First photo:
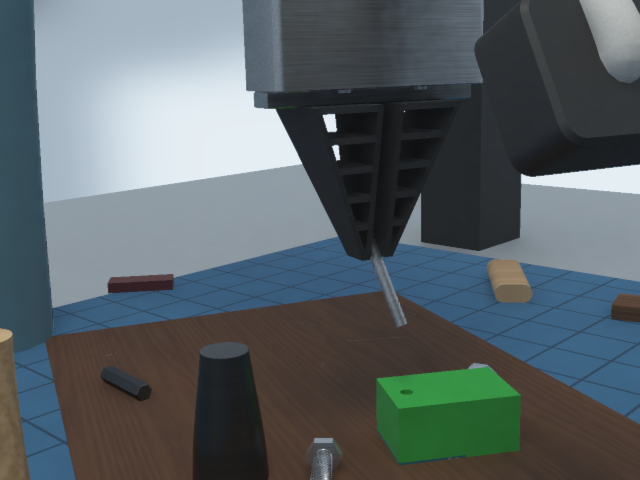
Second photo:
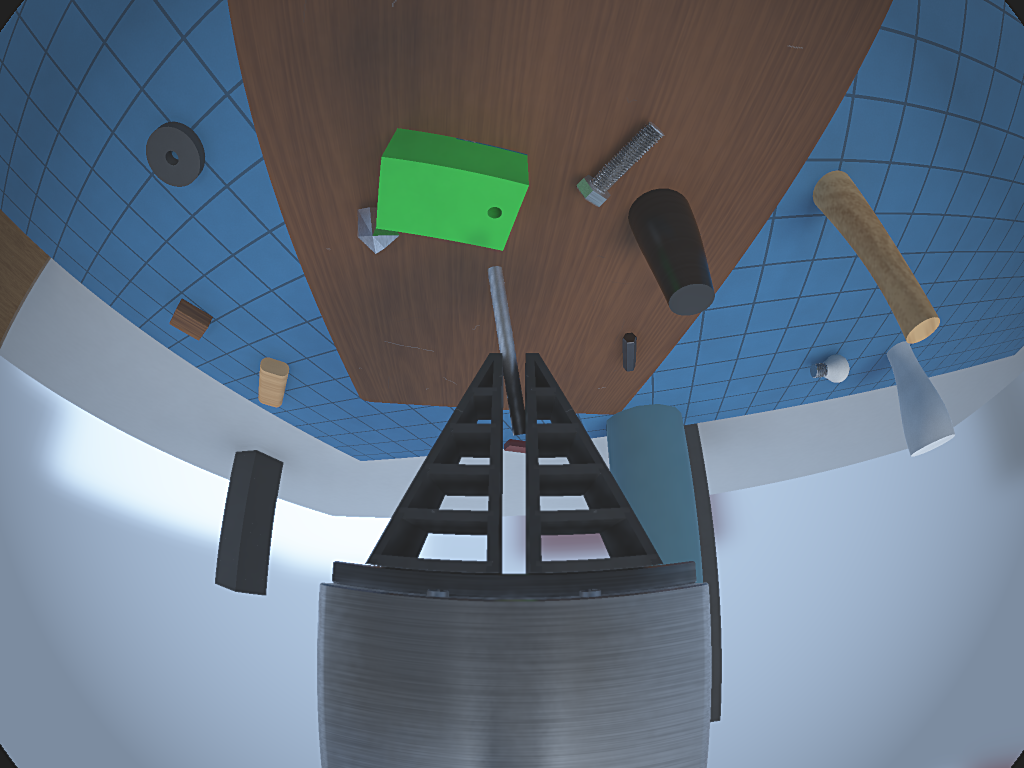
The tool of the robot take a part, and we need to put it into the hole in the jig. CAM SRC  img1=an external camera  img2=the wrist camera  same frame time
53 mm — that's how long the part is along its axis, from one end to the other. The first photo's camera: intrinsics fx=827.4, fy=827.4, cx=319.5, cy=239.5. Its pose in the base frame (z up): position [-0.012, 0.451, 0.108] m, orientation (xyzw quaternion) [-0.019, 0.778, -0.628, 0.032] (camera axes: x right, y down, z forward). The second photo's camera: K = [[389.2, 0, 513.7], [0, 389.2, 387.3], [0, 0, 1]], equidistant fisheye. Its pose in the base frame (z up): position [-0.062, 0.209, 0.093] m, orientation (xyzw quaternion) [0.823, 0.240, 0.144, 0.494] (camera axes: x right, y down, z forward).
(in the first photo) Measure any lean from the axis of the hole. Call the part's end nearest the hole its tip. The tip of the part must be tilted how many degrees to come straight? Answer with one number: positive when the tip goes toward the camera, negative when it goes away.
-15.0°
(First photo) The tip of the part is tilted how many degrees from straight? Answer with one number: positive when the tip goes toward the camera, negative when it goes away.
+15.0°
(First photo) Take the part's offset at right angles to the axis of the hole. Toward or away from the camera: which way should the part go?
Toward the camera
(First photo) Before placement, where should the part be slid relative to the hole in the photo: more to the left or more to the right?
It should be slid more to the right.
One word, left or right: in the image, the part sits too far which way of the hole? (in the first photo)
left
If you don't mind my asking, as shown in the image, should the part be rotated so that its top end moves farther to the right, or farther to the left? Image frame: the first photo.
Its top end should move 20.7° farther to the right.
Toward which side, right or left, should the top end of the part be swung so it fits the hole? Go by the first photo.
right
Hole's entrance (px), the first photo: [406, 392]
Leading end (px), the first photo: [401, 325]
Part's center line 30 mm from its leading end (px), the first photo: [375, 255]
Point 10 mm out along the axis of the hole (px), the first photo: [406, 368]
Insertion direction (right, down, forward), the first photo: [0.03, 0.98, 0.21]
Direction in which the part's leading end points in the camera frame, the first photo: [0.35, 0.93, -0.08]
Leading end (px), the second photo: [494, 269]
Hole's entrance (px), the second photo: [494, 212]
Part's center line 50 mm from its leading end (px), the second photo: [519, 426]
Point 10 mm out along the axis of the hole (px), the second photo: [493, 229]
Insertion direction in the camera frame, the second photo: [0.00, -0.88, 0.47]
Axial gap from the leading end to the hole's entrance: 28.1 mm
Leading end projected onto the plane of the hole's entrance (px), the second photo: [497, 217]
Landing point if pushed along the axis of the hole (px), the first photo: [402, 390]
